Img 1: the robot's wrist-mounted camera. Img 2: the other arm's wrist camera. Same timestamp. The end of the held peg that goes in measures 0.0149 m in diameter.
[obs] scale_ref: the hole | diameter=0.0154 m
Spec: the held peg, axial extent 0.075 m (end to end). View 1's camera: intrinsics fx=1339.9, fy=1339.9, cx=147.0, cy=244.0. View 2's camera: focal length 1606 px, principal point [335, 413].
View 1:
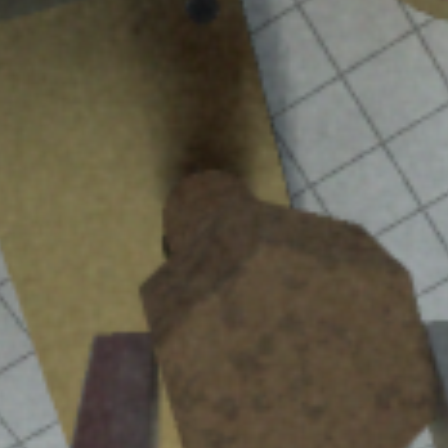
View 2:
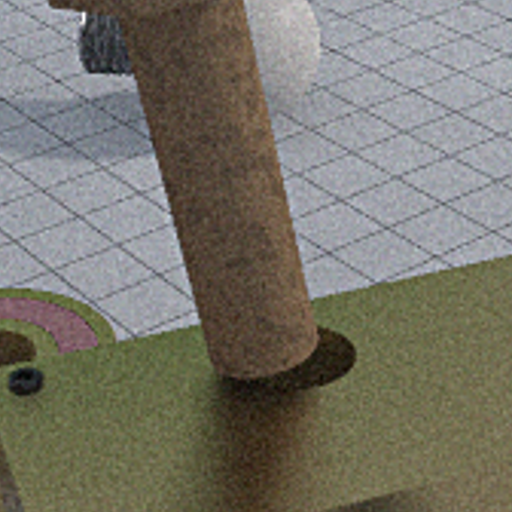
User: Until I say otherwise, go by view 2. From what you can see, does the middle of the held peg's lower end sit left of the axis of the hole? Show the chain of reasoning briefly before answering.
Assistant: Tip at [264, 347], hole at [300, 356]
Gap along the axis ≈ 2.1 mm
Pushed straight in, it lands at [264, 360]
Its miss has a component of 35.4 px left
Scale that way ≈ 7.36 px/mm
Offset = 35.4 / 7.36 = 4.8 mm
So: Yes

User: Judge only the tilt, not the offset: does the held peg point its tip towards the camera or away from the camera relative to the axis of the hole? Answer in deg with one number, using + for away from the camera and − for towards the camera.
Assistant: -3

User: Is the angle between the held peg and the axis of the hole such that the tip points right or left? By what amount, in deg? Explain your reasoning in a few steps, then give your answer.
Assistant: Tip at [264, 347]
30 mm back along its center line: [214, 143]
If it were straight, that would be at [251, 145]
The difference has a component of 37.1 px left
At about 8.05 px/mm, that's 37.1 / 8.05 = 4.6 mm
Its rear end leans asin(4.6 / 30) = 9° that way, so its tip points right
So: 9° right

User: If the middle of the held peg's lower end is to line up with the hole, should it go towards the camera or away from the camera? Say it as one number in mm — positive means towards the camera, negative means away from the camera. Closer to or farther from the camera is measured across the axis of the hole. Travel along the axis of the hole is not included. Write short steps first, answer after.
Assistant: View 2: tip at [264, 347], hole at [300, 356]
View 1: tip at [210, 218], hole at [211, 242]
Let g be the gap along the axis, d the offset away from view 2's camera, and s the offset to the right in view 2
s ≈ -4.8 mm
In view 2 it looks 1.4 mm out along the axis: 0.83 g + 0.56 d + 0.01 s = 1.4
In view 1 it looks 0.4 mm across the axis (right is positive): 0.98 d - 0.19 s = 0.4
Solving: g = 2.1 mm, d = -0.5 mm
So: -0.5
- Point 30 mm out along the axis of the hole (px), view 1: [224, 327]
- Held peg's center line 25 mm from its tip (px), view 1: [233, 258]
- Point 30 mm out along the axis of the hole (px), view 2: [290, 156]
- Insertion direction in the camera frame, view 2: [0.03, 0.81, 0.59]
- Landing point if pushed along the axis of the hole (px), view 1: [210, 213]

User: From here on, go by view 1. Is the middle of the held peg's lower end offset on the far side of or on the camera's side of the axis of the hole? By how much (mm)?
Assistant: 4.8 mm to the camera's side

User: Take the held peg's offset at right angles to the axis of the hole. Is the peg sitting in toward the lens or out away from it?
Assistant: in
